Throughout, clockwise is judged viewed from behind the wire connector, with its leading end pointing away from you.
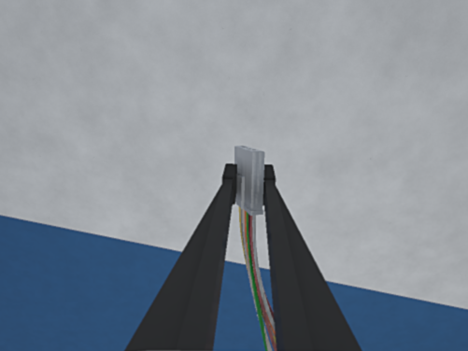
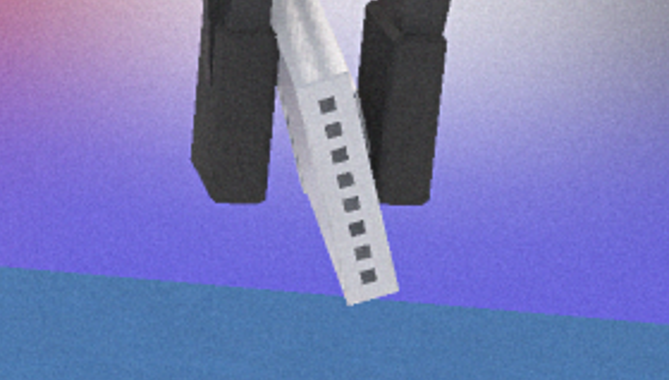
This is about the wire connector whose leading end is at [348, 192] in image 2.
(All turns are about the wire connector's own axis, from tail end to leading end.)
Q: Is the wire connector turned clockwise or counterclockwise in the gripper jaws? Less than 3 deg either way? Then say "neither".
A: clockwise
